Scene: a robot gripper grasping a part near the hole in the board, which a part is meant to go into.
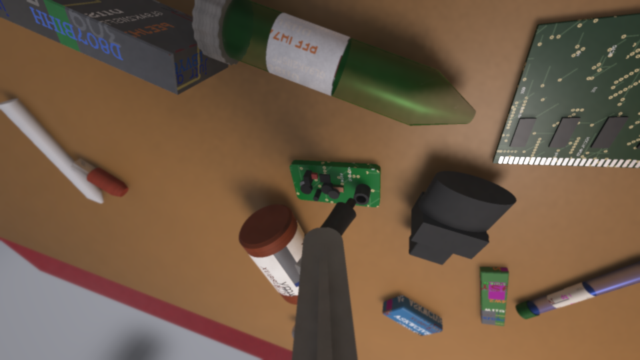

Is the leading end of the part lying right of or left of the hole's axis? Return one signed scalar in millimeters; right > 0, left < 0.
-4.4
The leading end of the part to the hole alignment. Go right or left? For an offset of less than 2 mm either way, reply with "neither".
right
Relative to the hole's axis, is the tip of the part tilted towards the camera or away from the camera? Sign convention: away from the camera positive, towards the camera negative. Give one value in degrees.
-9
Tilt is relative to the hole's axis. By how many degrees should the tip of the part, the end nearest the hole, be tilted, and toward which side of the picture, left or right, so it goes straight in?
17° to the left
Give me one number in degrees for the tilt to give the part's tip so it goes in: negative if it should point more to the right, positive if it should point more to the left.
+17°
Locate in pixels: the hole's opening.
(361, 199)
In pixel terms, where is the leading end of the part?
(352, 201)
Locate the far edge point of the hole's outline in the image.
(360, 202)
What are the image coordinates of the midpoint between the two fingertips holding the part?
(323, 244)
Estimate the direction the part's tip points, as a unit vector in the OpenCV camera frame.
[0.55, -0.64, 0.54]
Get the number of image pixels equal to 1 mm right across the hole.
1.8
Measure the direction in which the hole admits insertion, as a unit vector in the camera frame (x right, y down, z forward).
[0.28, -0.63, 0.73]
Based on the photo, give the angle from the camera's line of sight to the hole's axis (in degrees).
45°
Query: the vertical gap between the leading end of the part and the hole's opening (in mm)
2.5 mm
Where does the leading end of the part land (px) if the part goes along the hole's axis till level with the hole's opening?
(353, 198)
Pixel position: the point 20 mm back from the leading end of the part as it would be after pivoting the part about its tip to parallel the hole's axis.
(345, 228)
